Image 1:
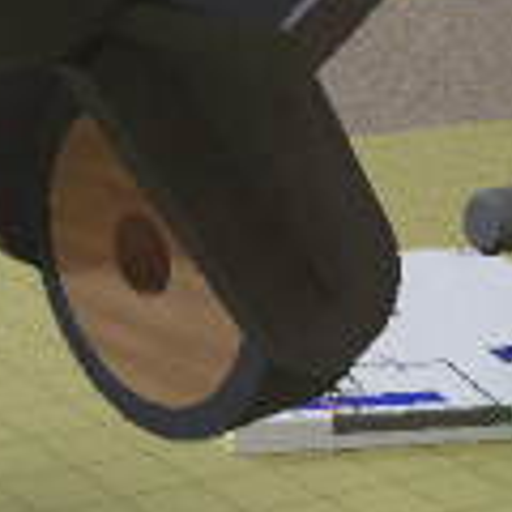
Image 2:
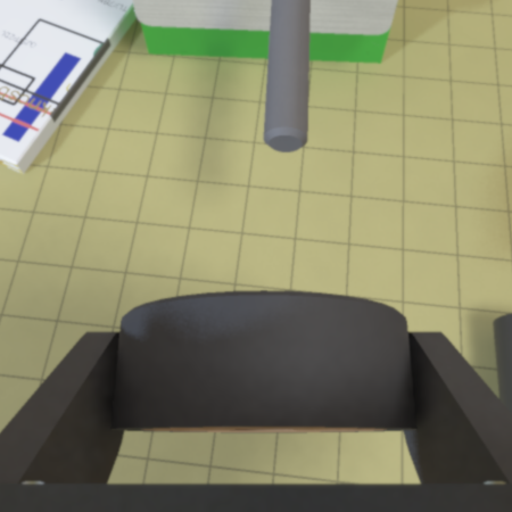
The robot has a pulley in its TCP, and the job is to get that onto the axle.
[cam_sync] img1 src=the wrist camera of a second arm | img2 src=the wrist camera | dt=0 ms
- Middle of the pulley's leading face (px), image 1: [248, 224]
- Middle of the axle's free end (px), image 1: [480, 224]
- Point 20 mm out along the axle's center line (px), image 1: [364, 244]
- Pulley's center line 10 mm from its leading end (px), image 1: [184, 242]
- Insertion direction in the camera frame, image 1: [0.86, -0.14, 0.50]
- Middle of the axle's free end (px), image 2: [285, 144]
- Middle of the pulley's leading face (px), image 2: [263, 321]
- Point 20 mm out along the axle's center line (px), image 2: [281, 237]
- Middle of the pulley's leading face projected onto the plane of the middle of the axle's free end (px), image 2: [273, 131]
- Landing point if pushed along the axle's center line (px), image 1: [469, 188]
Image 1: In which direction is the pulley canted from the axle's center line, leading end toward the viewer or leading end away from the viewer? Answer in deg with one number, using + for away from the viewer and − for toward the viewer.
1
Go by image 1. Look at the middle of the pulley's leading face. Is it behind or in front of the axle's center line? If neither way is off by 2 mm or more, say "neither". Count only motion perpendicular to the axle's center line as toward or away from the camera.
neither
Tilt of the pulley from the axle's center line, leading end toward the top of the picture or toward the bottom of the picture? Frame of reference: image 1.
Up
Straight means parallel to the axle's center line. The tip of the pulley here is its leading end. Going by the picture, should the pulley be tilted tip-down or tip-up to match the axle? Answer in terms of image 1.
tip-down
